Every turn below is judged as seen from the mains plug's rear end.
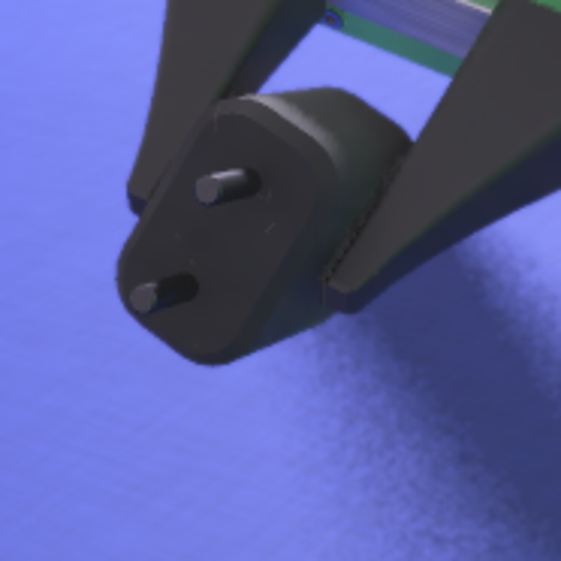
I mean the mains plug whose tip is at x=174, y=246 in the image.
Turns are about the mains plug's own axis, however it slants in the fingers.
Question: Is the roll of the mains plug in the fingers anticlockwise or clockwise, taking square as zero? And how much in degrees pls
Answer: 11.1 degrees anticlockwise
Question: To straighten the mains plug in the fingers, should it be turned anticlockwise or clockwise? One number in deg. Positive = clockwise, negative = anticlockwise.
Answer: 11.1
